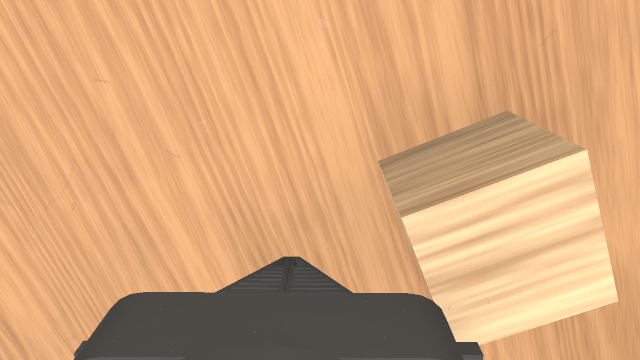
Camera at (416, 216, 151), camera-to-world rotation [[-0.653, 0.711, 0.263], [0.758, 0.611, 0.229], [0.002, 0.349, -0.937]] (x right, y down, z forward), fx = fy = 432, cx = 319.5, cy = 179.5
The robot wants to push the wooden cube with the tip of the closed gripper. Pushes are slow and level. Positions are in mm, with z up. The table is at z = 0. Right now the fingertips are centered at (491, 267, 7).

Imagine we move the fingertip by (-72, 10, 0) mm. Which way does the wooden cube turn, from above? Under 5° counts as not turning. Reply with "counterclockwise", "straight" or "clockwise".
clockwise
